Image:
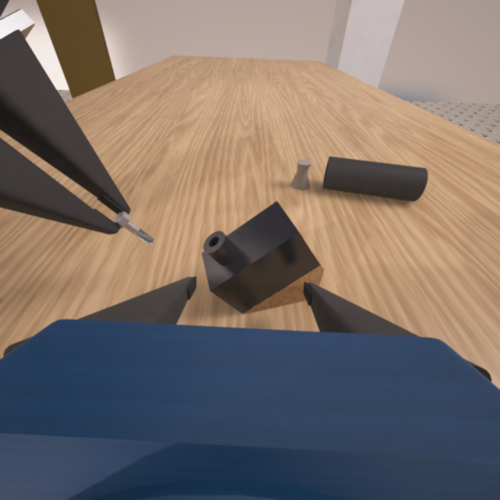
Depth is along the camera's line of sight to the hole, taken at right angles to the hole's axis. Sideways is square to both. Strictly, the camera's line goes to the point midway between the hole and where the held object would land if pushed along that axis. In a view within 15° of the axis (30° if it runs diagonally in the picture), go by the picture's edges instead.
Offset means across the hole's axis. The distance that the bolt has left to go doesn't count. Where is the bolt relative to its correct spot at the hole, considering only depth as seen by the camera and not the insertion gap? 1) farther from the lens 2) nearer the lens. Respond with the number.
1

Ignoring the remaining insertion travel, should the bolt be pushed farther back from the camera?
No.

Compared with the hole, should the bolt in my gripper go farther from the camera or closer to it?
It should go closer to the camera.

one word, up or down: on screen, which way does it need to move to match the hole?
up

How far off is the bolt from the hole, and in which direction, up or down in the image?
21.7 mm down
